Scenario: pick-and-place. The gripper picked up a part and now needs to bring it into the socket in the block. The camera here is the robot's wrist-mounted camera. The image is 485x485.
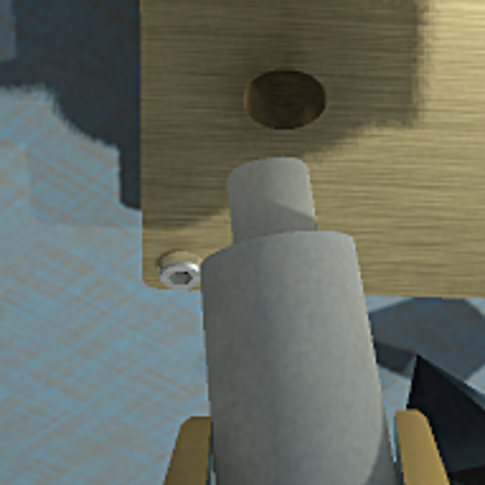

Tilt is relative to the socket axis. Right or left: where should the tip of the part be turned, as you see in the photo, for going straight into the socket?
right
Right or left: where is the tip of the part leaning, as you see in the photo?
left
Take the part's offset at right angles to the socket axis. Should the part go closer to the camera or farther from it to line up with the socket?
Closer
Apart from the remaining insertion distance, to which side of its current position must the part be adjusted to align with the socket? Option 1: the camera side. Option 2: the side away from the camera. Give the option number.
1
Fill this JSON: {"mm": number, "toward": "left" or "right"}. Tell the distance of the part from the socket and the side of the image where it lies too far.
{"mm": 2, "toward": "left"}
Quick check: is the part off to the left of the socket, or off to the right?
It's off to the left.
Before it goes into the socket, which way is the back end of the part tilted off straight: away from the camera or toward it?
The back end is tilted 21.0° away from the camera.
